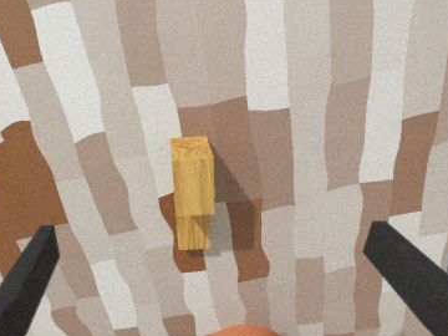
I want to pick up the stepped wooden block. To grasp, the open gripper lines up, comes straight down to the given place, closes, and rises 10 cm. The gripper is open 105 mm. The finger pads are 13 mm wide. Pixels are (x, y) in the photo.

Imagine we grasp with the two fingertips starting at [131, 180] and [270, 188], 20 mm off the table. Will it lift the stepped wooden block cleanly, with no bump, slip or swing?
Yes.
